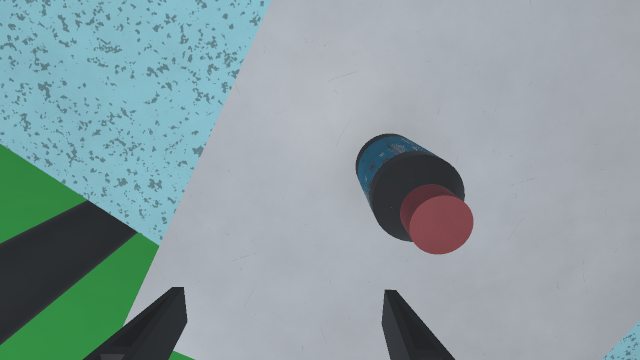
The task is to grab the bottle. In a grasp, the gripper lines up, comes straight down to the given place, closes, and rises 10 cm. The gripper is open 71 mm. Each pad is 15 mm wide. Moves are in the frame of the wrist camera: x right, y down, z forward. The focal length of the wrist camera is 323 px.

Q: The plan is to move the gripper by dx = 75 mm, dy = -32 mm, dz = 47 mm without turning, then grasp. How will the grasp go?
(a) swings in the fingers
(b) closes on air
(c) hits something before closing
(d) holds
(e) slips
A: d
